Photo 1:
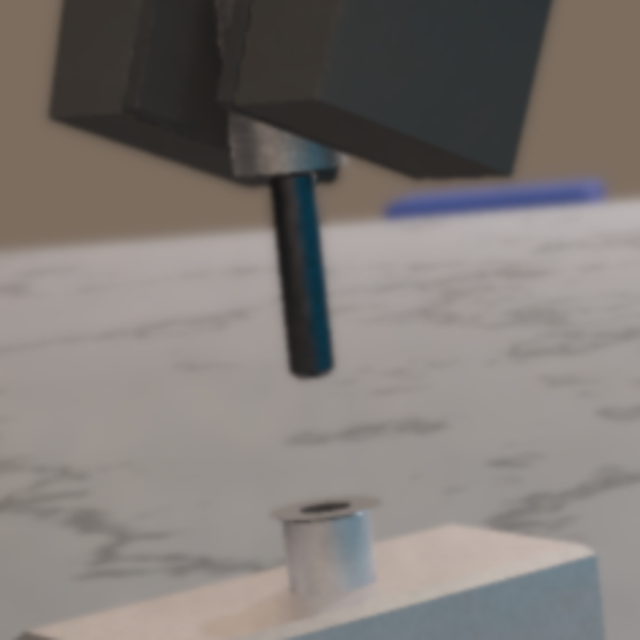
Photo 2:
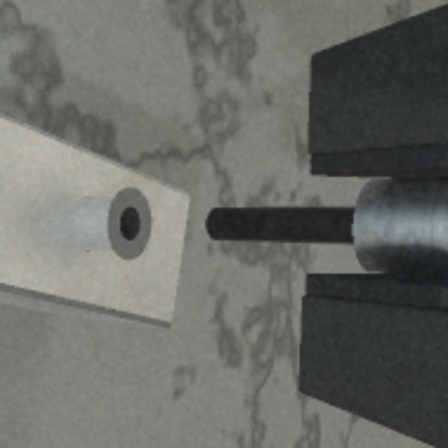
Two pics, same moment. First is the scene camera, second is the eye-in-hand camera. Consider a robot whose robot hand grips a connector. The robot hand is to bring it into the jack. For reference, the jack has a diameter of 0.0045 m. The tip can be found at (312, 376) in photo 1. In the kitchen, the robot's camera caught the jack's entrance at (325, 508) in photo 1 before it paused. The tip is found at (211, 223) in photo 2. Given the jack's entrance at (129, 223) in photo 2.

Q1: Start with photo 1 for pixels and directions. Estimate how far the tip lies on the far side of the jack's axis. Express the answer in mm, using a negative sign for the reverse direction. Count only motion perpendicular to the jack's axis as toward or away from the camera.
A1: 0.0
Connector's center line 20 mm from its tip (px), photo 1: (288, 146)
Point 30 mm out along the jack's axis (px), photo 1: (289, 164)
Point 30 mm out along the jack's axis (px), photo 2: (377, 226)
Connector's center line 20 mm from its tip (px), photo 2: (394, 226)
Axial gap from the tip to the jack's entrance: 11.6 mm
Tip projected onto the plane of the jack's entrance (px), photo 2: (129, 222)
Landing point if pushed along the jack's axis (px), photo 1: (326, 508)
